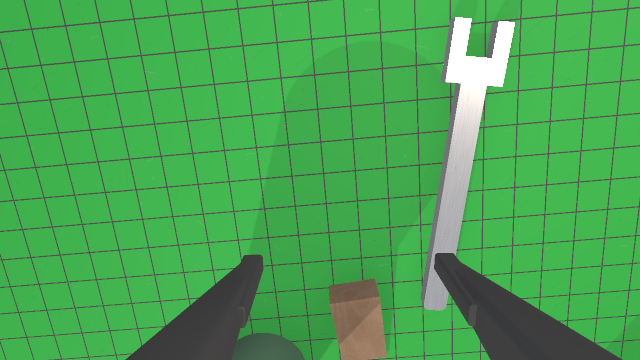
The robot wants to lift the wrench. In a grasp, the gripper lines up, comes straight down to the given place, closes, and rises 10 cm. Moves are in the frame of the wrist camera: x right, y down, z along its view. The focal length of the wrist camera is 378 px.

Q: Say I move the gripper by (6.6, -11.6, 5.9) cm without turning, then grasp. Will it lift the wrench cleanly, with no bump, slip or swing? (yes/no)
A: yes

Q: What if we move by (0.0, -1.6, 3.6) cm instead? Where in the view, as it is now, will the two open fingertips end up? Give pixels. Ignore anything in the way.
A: (274, 213) and (411, 211)

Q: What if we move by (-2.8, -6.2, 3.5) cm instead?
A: (216, 120) and (354, 118)
